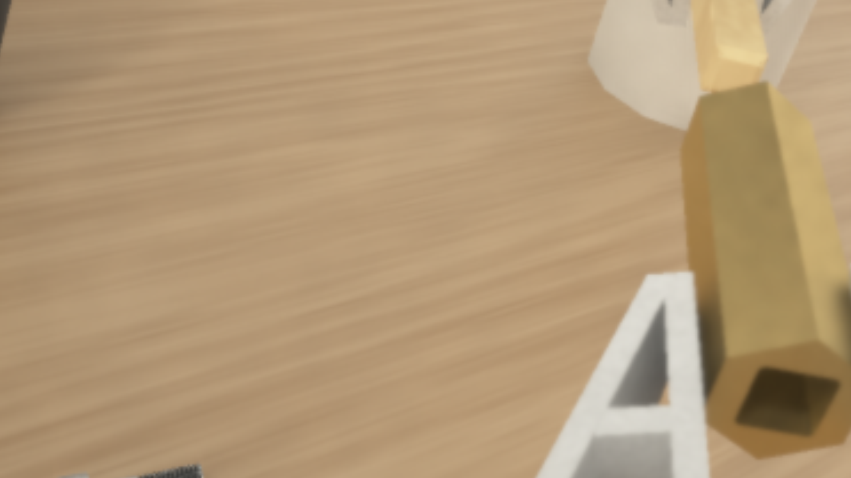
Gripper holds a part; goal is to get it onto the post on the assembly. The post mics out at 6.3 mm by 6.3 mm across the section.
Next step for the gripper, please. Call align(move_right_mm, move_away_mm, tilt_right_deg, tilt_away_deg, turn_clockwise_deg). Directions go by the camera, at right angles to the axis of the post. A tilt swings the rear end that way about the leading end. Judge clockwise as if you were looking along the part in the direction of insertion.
align(-0.1, 0.0, 0, 0, 0)
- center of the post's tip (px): (734,77)
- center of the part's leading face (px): (744,134)
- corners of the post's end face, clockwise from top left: (719,53), (763,63), (748,101), (705,91)
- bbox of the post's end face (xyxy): [705, 53, 763, 101]
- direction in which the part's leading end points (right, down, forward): [-0.02, -0.59, 0.81]
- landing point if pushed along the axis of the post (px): (735,77)
